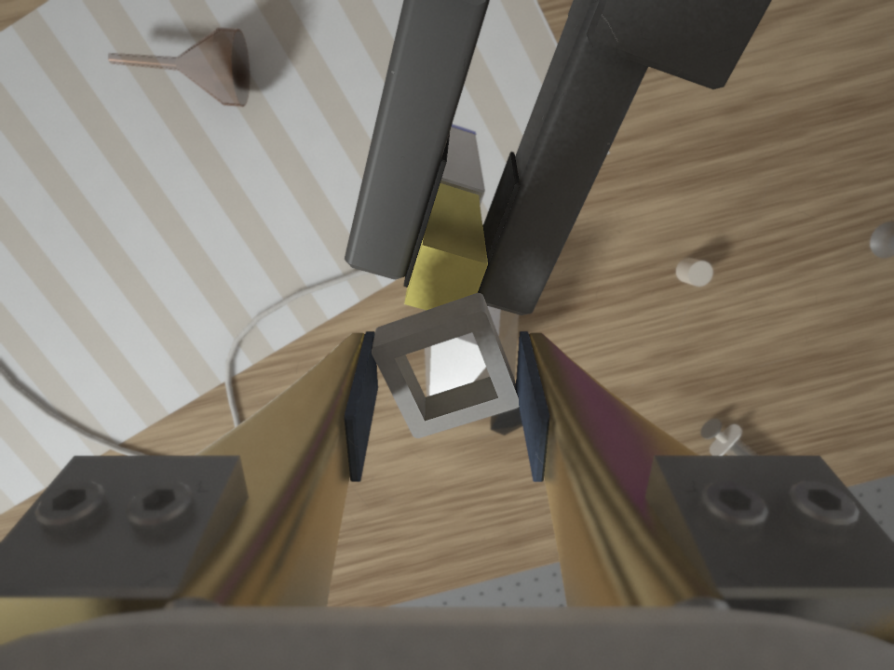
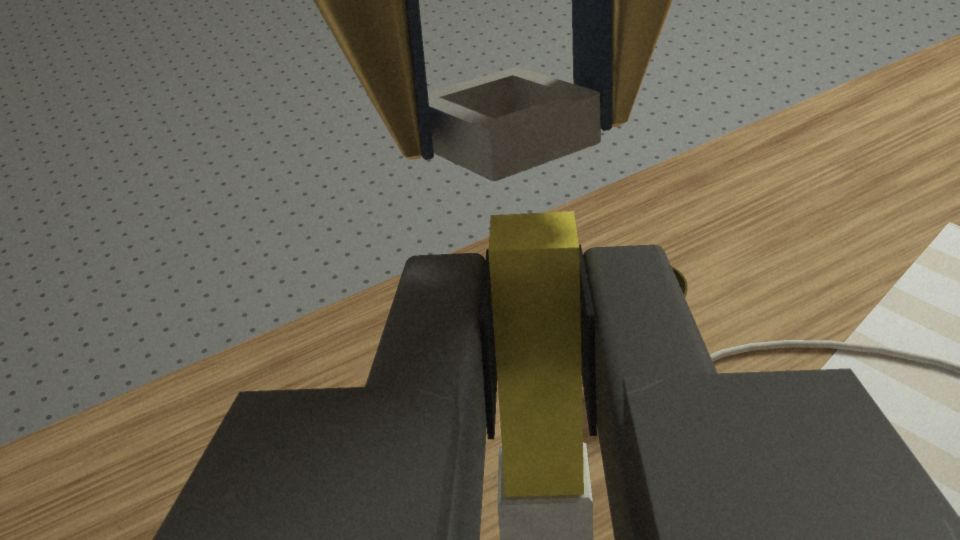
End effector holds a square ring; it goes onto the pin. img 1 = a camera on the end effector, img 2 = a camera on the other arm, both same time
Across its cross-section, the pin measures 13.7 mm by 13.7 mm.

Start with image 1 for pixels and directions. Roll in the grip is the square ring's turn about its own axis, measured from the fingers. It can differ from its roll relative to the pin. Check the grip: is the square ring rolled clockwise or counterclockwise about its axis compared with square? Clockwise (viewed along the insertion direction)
Counterclockwise
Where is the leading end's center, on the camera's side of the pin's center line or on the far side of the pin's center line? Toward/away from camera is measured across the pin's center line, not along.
Far side
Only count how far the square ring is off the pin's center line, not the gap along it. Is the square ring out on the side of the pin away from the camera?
Yes
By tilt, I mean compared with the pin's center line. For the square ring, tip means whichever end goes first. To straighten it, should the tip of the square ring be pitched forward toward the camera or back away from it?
The tip should be pitched forward toward the camera.
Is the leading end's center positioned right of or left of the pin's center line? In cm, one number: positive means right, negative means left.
0.1
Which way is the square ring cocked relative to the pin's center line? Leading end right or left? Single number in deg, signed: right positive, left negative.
-1
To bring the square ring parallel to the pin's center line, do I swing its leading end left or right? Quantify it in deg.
Right, 1°
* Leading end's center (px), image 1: [446, 356]
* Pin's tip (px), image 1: [445, 284]
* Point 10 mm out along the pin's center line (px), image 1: [444, 306]
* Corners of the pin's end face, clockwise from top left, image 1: [422, 245], [488, 264], [466, 321], [404, 304]
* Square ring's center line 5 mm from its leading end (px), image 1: [447, 369]
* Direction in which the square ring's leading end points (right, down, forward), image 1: [-0.01, -0.47, 0.88]
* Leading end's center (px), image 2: [507, 144]
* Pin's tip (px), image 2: [532, 230]
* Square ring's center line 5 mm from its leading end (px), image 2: [505, 114]
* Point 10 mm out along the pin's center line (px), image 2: [530, 170]
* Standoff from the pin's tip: 1.1 cm
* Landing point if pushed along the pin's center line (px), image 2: [511, 207]
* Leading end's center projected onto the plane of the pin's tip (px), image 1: [447, 329]
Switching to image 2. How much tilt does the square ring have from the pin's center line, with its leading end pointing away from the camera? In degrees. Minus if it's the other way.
2
